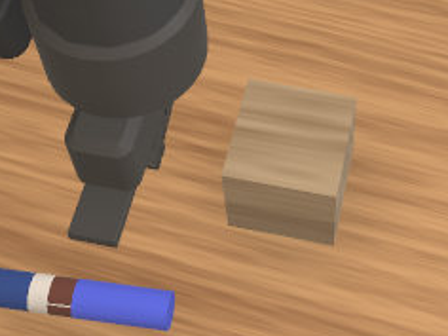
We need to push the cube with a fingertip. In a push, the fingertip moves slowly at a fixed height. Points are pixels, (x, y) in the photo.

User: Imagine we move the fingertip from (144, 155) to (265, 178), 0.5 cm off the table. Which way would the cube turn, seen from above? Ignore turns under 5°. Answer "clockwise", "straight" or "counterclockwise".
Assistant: straight
